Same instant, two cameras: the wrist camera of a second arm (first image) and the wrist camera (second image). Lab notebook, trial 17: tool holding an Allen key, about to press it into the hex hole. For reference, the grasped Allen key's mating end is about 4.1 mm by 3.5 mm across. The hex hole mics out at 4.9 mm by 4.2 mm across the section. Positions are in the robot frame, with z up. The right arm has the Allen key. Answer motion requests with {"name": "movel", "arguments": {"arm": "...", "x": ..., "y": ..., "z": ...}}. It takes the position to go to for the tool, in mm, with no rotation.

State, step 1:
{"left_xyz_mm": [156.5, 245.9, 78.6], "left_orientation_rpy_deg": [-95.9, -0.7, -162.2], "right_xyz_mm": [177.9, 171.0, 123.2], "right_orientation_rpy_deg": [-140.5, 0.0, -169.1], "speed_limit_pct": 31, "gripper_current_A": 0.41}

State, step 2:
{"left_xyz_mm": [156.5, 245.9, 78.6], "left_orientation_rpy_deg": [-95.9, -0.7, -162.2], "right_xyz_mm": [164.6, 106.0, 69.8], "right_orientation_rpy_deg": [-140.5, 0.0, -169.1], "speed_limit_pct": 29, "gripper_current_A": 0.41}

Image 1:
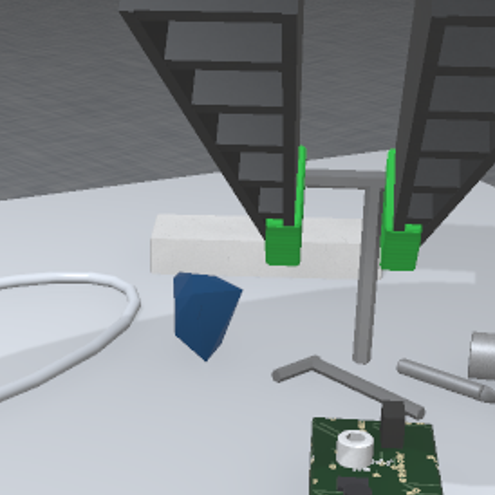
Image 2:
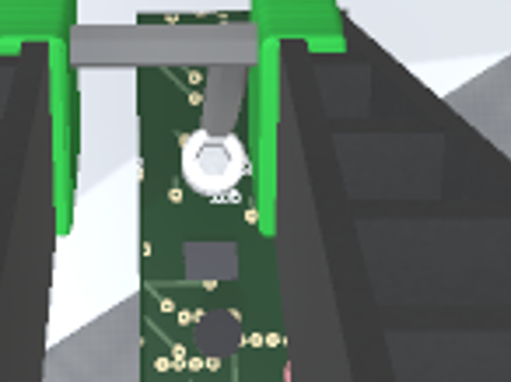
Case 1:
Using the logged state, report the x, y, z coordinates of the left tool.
[156.5, 245.9, 78.6]

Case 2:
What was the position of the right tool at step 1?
[177.9, 171.0, 123.2]

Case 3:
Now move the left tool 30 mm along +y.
{"name": "movel", "arguments": {"arm": "left", "x": 156.5, "y": 275.9, "z": 78.6}}
